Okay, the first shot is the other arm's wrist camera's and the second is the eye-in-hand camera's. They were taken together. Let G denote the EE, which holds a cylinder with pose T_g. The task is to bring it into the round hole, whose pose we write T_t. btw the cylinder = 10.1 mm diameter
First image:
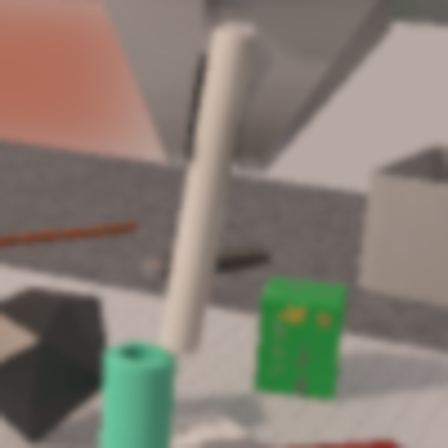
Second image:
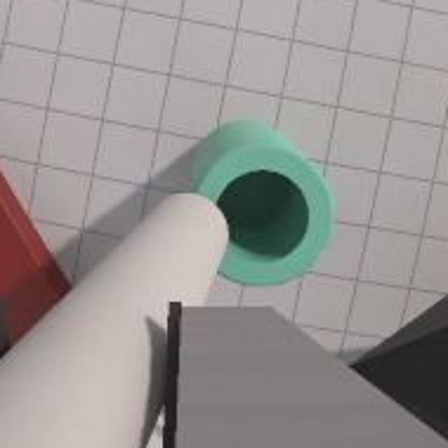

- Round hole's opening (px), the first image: (141, 352)
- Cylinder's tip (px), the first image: (178, 348)
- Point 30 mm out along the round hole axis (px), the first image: (148, 237)
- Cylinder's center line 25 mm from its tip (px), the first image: (195, 253)
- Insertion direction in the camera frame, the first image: [-0.06, 0.97, 0.24]
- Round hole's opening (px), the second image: (261, 217)
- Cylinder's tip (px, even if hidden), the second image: (187, 232)
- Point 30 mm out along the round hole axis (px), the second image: (284, 275)
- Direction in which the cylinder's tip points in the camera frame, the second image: [0.11, 0.01, 0.99]
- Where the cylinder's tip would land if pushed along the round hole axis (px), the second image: (187, 229)
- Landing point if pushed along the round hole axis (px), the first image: (178, 355)
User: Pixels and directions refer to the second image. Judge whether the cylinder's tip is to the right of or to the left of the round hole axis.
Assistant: Left
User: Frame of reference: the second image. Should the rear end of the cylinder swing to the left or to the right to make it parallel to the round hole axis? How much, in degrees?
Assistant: 6.1° right
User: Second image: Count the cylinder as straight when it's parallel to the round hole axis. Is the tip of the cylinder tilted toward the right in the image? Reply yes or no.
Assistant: yes
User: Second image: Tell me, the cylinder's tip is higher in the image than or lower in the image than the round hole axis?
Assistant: Lower
